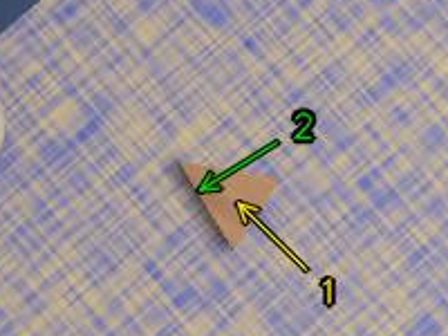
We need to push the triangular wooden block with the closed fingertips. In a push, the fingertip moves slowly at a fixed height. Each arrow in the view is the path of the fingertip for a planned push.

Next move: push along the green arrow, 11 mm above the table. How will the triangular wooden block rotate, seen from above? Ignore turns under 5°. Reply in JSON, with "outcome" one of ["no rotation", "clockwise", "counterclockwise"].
{"outcome": "counterclockwise"}
